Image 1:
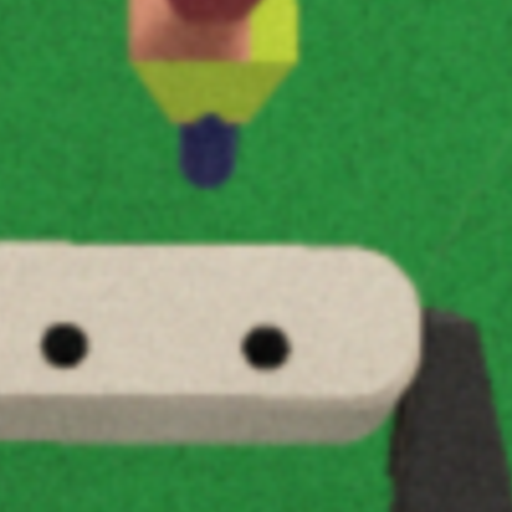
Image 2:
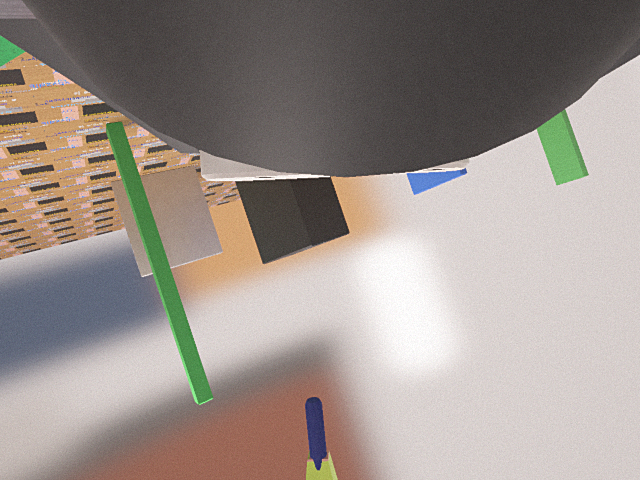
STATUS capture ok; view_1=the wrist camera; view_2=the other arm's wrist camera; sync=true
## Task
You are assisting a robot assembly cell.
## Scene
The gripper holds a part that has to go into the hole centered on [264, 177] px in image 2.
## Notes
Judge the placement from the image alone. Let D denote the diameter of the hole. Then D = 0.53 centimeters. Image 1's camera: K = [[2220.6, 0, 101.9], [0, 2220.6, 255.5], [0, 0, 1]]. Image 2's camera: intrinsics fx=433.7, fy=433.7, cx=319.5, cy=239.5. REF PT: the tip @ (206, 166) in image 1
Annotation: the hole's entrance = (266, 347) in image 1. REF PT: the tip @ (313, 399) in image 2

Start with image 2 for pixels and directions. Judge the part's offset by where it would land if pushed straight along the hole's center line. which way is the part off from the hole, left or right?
right

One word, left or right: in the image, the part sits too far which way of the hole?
right

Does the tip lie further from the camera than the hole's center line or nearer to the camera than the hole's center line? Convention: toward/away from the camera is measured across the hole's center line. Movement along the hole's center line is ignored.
Nearer

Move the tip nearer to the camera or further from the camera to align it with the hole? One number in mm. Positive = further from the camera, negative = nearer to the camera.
2.3
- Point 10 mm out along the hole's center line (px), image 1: (274, 323)
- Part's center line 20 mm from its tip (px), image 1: (210, 76)
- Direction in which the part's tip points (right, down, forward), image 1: [0.03, 0.29, 0.96]
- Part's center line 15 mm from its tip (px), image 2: (318, 452)
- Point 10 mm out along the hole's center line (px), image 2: (266, 215)
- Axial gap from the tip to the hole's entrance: 60.0 mm
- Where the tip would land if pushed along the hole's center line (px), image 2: (303, 175)
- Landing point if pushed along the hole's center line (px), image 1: (170, 350)

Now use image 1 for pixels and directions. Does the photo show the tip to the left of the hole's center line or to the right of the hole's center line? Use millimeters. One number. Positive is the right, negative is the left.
-9.8
